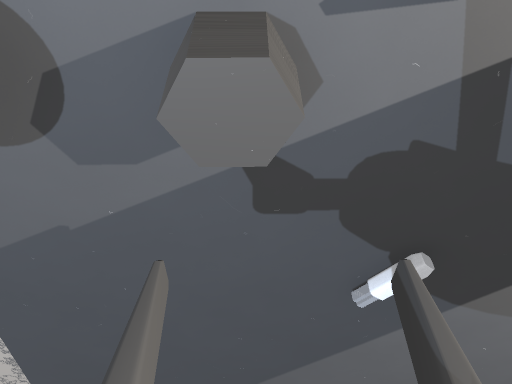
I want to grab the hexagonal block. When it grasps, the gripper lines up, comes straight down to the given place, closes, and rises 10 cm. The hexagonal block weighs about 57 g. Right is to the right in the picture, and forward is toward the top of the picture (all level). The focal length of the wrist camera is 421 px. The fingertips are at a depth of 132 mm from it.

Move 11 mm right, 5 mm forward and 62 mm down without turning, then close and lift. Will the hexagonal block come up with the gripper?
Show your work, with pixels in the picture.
Open fingertips: (213, 139) and (387, 139)
Their height above the table: 20 mm
Way in: a finger hits the hexagonal block at (205, 152).
Answer: No.

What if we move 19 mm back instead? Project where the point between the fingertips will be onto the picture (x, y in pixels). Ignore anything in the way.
(278, 303)

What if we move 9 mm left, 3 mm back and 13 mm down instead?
(251, 242)

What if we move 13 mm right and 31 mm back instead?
(313, 320)

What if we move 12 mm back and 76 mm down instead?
(270, 149)

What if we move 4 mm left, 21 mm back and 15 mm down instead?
(266, 272)

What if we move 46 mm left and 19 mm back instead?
(145, 304)

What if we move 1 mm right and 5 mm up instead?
(284, 283)
